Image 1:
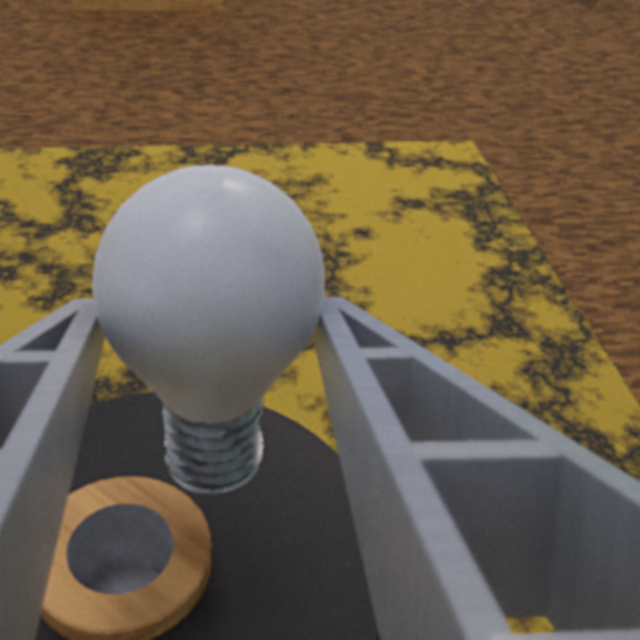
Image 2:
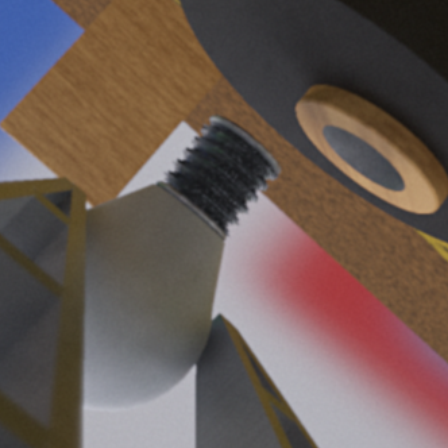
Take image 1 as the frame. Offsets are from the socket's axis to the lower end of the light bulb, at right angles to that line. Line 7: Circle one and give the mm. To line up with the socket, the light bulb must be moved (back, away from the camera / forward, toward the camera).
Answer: Forward, toward the camera, 8 mm
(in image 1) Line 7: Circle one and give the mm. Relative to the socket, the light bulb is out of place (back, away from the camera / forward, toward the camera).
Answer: Back, away from the camera, 8 mm
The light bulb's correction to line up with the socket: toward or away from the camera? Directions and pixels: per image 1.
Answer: Toward
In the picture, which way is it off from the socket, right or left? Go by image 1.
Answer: right
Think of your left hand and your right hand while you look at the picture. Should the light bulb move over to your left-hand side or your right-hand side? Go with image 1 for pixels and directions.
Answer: It should move over to the left-hand side.
